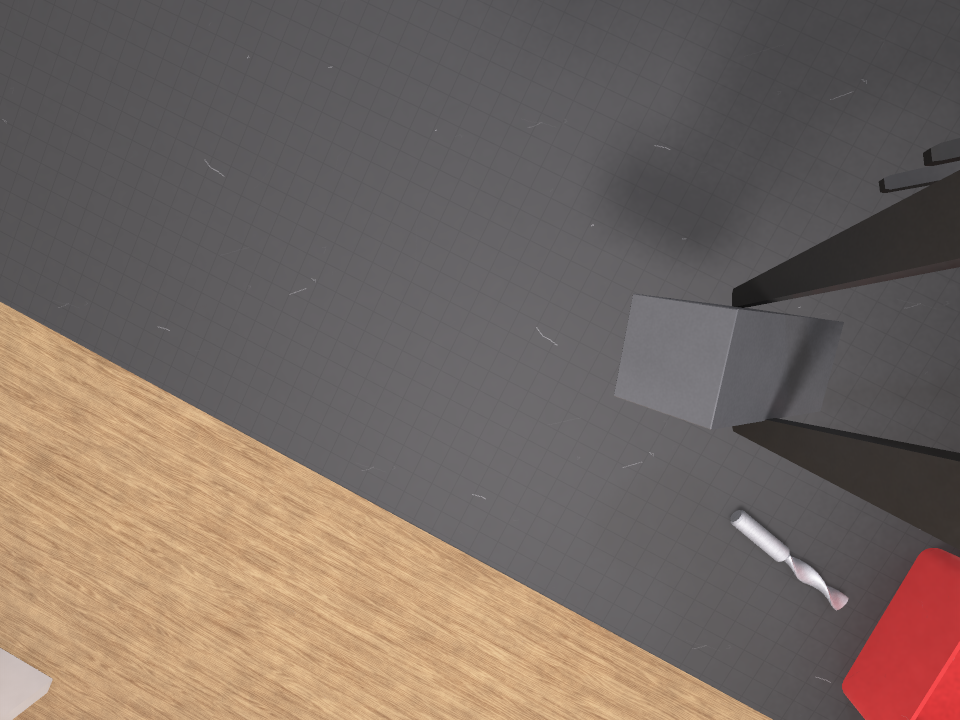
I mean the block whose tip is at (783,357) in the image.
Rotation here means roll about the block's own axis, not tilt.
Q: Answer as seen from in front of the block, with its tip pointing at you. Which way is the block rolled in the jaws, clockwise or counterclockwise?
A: Counterclockwise
